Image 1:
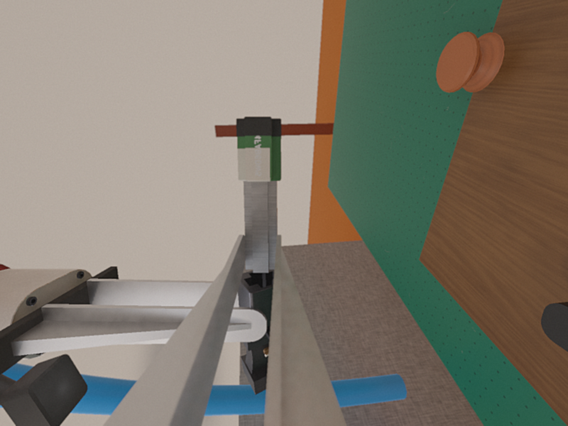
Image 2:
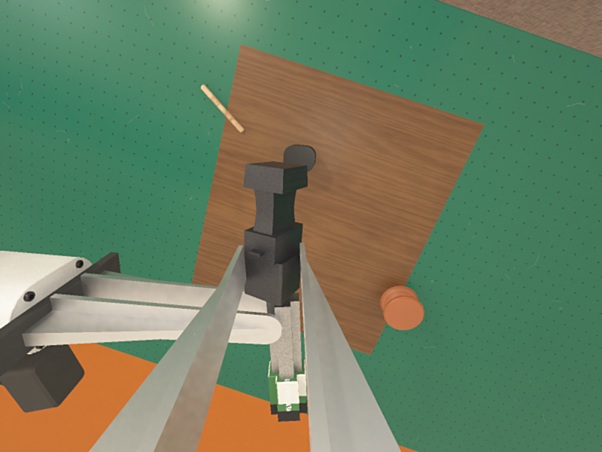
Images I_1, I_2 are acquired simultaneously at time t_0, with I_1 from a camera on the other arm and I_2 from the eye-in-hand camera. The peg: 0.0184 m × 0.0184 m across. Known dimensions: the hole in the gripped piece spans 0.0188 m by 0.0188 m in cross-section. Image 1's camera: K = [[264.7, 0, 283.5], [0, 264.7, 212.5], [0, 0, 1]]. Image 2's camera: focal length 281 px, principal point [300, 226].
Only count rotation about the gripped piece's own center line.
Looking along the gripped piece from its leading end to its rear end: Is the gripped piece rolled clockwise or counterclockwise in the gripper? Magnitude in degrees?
counterclockwise, 29°
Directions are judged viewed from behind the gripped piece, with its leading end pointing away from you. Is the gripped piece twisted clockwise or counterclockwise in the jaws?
clockwise
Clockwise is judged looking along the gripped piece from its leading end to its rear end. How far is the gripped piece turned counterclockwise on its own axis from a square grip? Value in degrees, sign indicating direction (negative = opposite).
+29
